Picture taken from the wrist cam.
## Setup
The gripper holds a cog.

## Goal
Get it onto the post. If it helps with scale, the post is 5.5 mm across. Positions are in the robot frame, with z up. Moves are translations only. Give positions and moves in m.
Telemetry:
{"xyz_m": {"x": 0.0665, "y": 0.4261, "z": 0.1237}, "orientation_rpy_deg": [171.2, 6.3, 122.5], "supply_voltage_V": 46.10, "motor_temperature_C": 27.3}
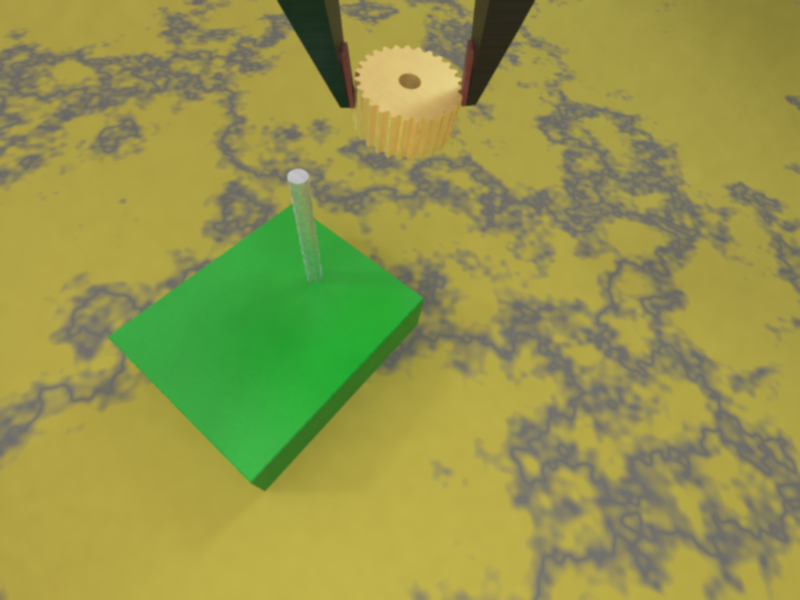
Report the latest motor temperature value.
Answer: 27.3 C
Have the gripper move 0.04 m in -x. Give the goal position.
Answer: {"x": 0.0265, "y": 0.4261, "z": 0.1237}
